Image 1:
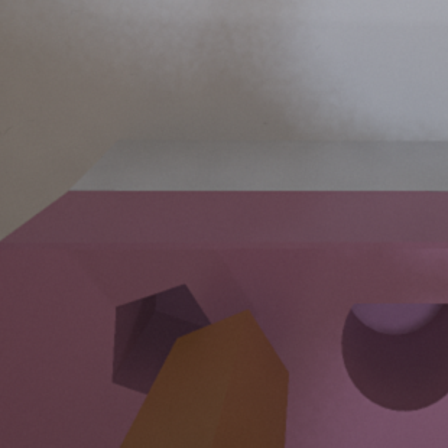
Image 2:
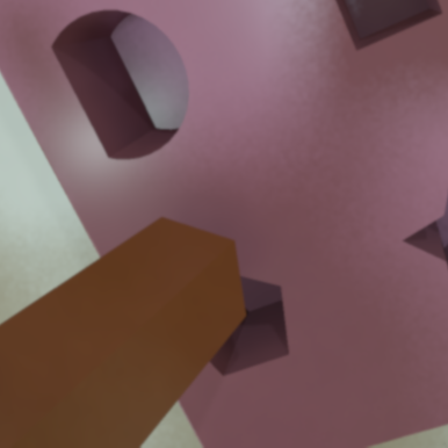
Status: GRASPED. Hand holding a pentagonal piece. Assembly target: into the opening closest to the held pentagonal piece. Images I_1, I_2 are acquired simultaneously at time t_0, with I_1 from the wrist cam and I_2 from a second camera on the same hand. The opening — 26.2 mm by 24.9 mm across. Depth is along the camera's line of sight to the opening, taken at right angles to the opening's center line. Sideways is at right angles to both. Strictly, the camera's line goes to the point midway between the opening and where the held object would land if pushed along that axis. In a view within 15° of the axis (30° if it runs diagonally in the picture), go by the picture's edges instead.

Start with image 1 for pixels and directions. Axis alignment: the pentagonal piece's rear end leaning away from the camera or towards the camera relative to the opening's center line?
towards

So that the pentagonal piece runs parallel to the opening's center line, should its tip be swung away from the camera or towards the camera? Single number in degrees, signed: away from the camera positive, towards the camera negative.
-11.3

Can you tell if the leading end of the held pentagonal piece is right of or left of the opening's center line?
right

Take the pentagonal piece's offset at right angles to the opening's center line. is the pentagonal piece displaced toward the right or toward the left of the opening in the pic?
toward the right

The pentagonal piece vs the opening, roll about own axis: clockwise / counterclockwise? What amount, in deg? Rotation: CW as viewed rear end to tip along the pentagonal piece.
1.0° counterclockwise

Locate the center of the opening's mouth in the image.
(163, 344)

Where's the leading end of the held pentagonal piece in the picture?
(226, 377)

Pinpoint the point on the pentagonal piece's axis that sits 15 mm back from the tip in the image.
(216, 414)

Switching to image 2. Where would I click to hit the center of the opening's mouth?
(234, 322)

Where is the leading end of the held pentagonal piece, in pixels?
(190, 277)

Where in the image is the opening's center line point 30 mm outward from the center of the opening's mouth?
(196, 410)

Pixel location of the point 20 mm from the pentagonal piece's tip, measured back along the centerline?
(134, 327)

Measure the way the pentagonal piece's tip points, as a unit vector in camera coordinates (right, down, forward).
[0.32, -0.27, 0.91]

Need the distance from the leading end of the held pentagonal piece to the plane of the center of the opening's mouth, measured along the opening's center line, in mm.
10

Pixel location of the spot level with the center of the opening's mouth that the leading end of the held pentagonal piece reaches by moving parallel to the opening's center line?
(204, 255)

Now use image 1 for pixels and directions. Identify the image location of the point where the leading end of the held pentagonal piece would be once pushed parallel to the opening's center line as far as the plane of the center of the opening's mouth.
(236, 347)

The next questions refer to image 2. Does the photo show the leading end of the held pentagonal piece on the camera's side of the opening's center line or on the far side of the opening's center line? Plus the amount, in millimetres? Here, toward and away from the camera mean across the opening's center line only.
11 mm to the camera's side

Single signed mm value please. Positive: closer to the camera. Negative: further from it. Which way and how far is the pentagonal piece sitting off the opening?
11
